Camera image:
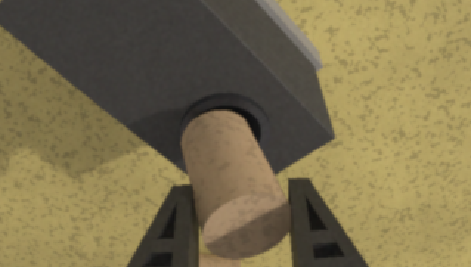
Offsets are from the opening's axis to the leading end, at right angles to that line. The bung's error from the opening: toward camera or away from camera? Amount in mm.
Toward camera, 4.2 mm.
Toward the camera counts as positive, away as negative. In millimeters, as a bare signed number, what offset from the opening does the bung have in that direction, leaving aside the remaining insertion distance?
4.2
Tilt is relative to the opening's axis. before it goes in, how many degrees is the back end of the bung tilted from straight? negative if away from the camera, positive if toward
+3°
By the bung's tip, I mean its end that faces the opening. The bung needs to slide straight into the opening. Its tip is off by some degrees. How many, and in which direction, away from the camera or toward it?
3 degrees, away from the camera.
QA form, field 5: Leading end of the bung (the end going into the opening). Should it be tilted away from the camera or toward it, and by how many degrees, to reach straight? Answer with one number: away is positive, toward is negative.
-3°
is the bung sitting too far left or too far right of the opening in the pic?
too far left
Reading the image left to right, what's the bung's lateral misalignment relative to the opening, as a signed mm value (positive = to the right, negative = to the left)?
-2.5 mm
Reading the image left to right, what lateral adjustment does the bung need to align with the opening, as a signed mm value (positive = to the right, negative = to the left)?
+2.5 mm
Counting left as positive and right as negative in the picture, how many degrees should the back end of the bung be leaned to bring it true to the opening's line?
12°
